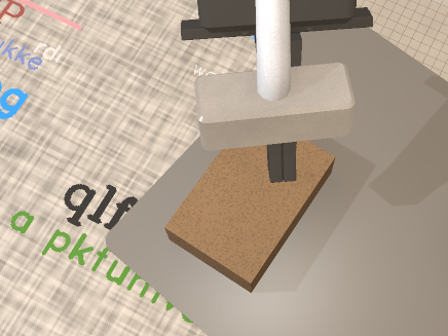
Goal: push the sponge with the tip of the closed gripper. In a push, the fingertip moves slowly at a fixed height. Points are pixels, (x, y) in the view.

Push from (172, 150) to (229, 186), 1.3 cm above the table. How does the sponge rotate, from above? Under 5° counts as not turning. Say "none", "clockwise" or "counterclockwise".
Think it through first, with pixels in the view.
In the view, it goes mostly right.
The center of mass is at (251, 198).
The push's line passes through the center of mass.
Pushing right, through the center of mass, slides it with almost no turn.
Answer: none
